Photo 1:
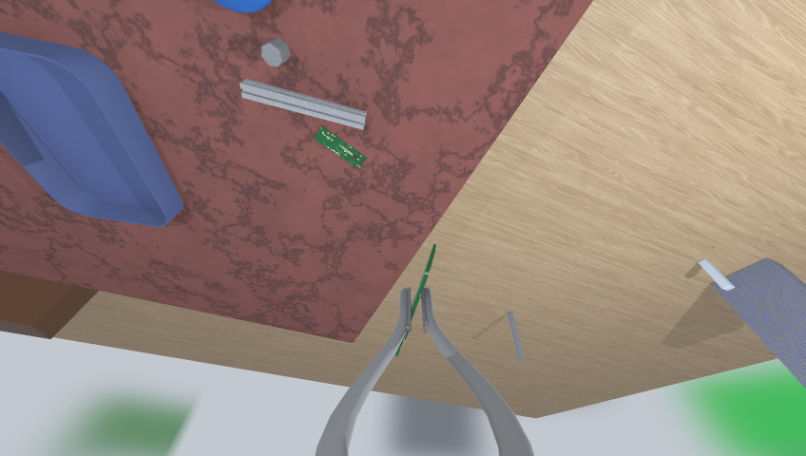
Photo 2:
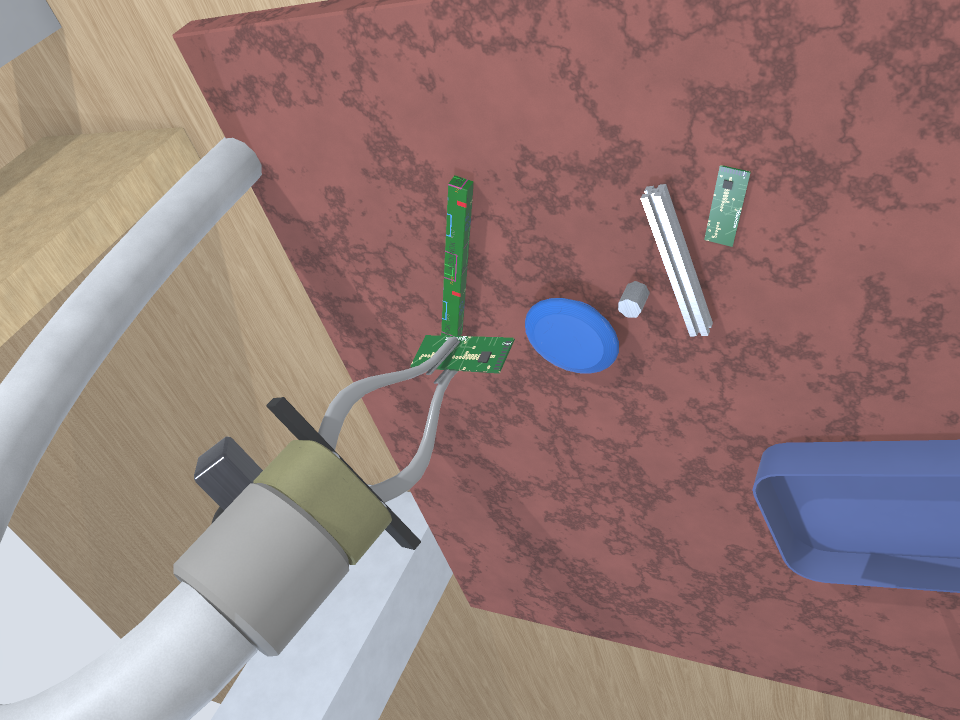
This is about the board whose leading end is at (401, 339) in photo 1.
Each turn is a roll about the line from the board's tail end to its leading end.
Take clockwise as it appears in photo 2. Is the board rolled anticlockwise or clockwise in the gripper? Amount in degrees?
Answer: anticlockwise, 15°
